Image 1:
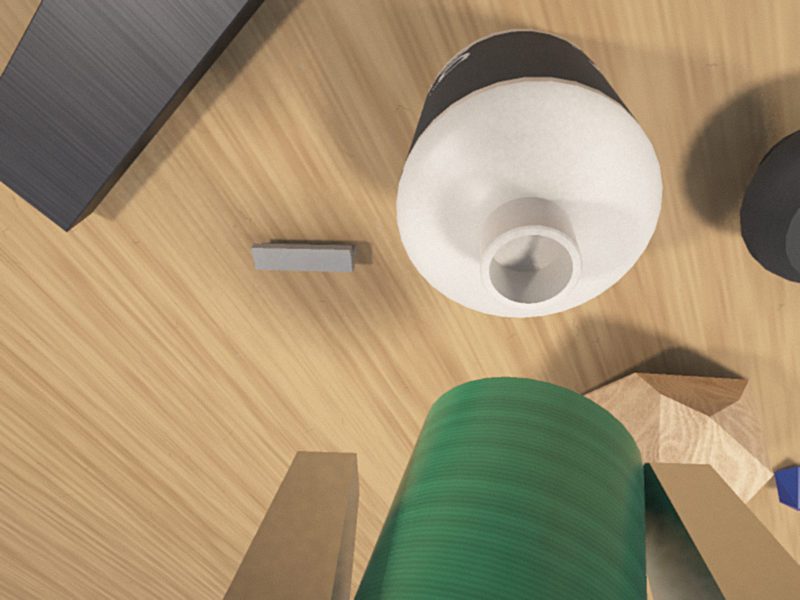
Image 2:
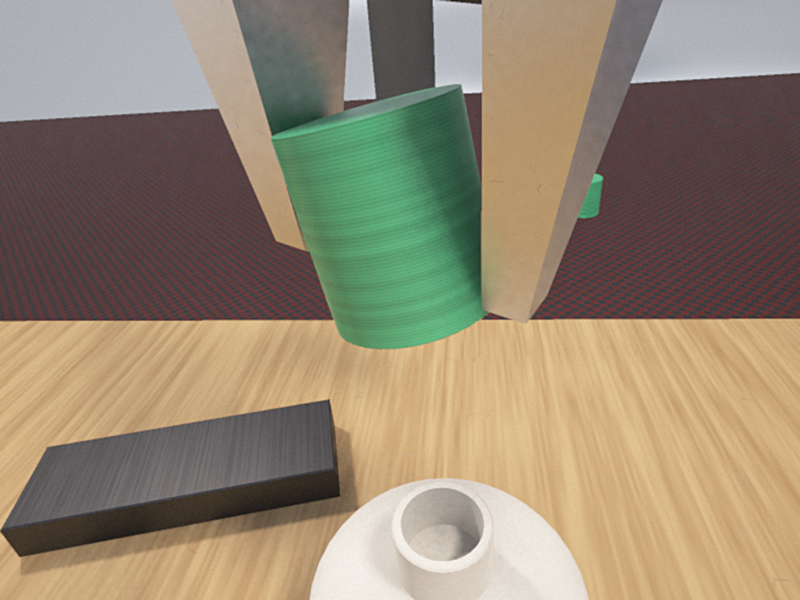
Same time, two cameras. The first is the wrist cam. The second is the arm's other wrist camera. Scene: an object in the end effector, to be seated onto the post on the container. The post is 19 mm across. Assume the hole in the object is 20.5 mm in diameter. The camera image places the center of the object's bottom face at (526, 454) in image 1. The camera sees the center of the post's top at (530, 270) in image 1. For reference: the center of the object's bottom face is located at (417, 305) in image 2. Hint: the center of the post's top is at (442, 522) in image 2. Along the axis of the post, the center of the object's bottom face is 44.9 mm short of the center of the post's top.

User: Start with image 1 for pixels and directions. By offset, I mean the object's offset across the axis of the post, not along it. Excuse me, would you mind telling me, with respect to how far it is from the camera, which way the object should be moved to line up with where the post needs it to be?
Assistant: Farther from the camera
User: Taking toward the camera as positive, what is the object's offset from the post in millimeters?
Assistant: 4 mm
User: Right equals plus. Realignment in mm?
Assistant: 3 mm
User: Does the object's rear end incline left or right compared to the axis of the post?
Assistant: Left
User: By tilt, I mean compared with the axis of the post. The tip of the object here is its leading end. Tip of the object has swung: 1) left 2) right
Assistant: 2
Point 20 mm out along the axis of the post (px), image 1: (539, 339)
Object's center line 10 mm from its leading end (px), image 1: (512, 530)
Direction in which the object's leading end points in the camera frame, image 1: [0.33, -0.57, 0.76]
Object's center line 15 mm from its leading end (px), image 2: (392, 210)
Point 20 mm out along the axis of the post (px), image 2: (437, 446)
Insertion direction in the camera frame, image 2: [0.08, 0.86, 0.51]
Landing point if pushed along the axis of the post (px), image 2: (431, 501)
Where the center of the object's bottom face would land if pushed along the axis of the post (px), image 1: (510, 255)
